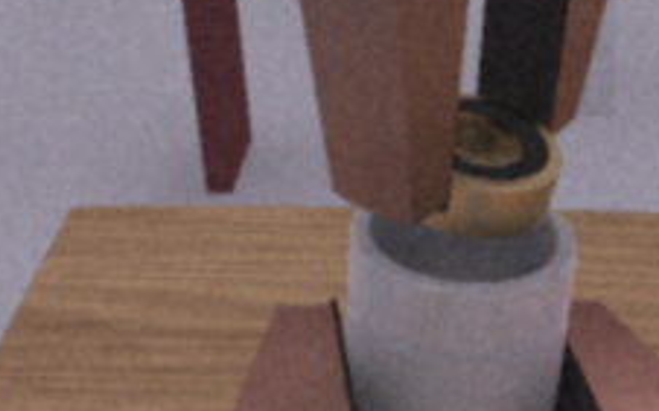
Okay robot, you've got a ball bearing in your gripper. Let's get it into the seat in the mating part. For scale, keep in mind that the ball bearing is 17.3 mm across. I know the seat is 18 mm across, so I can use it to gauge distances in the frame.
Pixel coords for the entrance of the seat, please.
(464, 231)
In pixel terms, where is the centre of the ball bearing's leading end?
(462, 186)
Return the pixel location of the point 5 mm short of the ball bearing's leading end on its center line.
(474, 143)
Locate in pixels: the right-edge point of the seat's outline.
(557, 240)
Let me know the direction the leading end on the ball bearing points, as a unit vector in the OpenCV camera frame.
[-0.12, 0.74, 0.66]
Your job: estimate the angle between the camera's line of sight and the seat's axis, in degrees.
60.4
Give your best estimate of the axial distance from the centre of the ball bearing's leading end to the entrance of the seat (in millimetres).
2
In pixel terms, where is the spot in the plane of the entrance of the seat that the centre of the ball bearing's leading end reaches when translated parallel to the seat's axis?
(460, 206)
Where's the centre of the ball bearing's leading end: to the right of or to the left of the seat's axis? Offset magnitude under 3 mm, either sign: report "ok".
ok
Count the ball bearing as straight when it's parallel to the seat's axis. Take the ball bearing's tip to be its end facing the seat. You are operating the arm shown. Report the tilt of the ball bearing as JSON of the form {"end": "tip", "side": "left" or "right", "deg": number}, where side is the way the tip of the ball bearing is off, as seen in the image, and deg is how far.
{"end": "tip", "side": "left", "deg": 9.0}
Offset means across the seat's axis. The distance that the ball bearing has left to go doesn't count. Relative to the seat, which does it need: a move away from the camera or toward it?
toward
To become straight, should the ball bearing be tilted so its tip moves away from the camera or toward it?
It should be tilted so its tip moves toward the camera.
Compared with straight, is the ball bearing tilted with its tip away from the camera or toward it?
It's tilted with its tip away from the camera.
